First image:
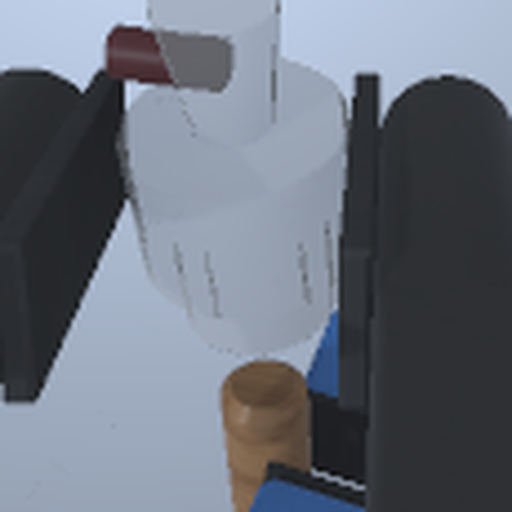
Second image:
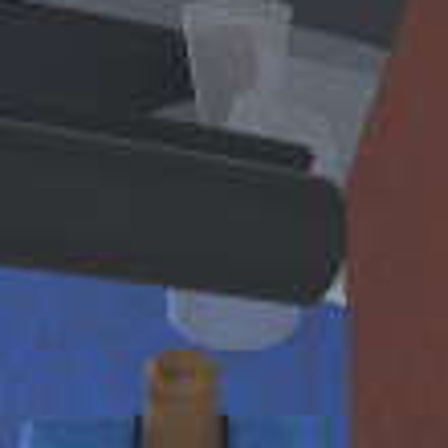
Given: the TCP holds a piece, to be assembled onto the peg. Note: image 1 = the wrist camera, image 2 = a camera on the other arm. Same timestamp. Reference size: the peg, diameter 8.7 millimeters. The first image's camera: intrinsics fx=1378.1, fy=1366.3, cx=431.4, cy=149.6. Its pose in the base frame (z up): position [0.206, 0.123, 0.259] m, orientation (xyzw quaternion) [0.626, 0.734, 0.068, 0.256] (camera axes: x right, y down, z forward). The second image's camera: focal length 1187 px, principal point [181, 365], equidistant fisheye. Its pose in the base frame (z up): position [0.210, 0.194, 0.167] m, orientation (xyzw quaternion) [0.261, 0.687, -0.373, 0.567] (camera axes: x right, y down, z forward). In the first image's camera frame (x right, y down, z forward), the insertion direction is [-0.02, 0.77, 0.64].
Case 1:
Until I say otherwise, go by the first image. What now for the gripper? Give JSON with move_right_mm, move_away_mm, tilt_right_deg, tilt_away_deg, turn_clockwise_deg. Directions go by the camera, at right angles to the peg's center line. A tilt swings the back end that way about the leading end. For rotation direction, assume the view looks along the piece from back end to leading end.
{"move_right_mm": -0.7, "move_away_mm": -6.4, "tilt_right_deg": 3, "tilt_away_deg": 0, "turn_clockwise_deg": 0}
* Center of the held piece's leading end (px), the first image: [262, 301]
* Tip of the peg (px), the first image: [262, 384]
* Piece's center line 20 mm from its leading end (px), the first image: [237, 149]
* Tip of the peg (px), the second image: [181, 363]
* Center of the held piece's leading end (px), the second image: [234, 317]
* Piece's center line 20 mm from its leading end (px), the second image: [235, 156]
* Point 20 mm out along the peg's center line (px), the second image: [181, 211]
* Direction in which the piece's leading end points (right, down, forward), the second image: [0.01, 0.84, 0.54]
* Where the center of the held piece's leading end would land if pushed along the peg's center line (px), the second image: [233, 354]
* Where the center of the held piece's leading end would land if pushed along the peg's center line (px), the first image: [265, 336]
